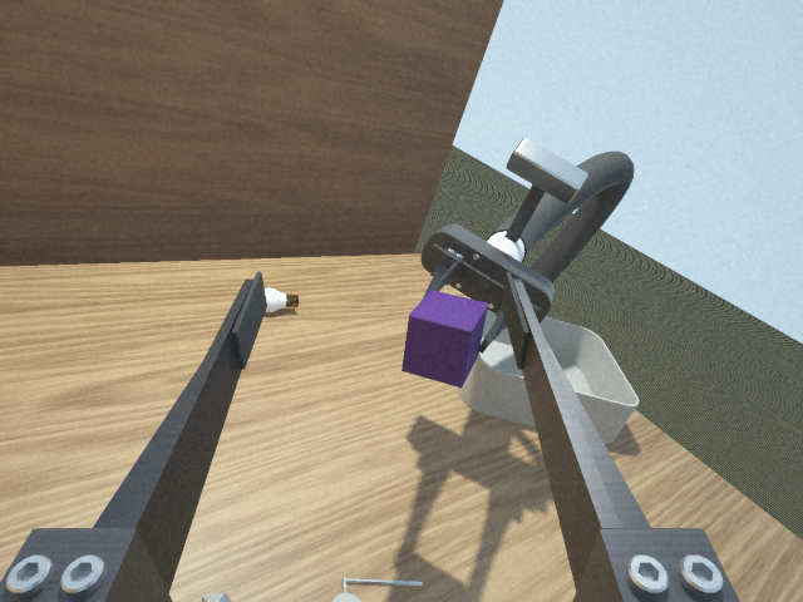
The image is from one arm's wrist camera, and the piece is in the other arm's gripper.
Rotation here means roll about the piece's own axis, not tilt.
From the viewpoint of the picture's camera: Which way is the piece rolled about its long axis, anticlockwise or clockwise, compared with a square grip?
Anticlockwise
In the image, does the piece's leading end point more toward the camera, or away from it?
Toward
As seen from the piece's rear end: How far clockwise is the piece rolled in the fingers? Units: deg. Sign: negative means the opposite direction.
20.1
